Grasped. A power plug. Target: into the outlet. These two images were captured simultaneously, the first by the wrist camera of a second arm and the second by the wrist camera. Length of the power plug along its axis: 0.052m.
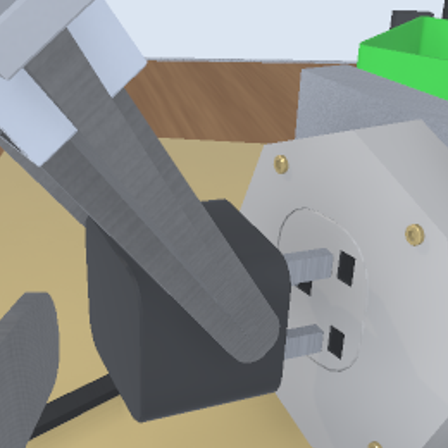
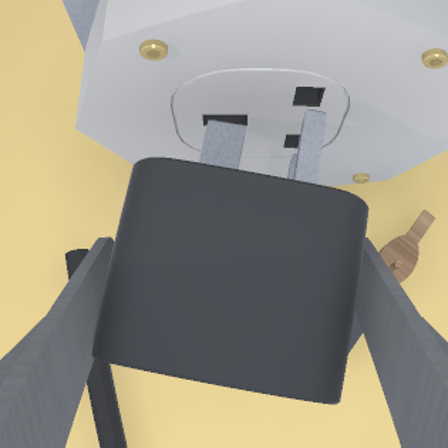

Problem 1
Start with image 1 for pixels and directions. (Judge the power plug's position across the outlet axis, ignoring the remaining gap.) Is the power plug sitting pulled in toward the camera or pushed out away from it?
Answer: Pulled in toward the camera, 2 mm.
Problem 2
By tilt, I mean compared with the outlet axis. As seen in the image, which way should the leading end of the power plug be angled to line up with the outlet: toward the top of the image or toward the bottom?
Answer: top
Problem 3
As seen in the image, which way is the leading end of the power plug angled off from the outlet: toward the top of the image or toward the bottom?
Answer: bottom
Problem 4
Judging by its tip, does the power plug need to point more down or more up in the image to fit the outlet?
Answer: up
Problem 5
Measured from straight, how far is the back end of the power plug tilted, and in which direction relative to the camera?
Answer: 9°, away from the camera
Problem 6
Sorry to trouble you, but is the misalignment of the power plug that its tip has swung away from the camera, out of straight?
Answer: No
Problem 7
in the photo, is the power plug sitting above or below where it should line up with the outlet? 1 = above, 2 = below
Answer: 1
